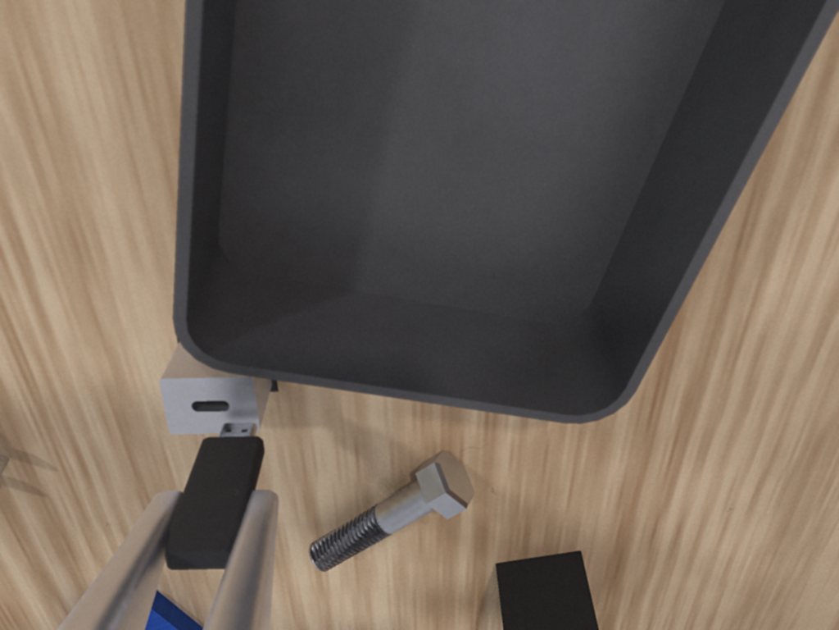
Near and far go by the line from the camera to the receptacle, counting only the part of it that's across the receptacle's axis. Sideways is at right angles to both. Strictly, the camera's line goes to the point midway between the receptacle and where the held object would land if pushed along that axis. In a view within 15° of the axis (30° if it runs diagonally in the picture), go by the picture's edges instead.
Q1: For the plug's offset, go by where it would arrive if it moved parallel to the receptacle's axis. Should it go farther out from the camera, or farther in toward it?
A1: Farther in toward the camera, 1.4 mm.

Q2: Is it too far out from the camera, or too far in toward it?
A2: Too far out from the camera, 1.4 mm.

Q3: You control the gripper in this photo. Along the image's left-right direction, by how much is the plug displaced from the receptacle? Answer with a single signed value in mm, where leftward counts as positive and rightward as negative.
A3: -7.9 mm

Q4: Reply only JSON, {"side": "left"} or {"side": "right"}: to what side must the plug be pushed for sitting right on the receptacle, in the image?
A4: {"side": "left"}
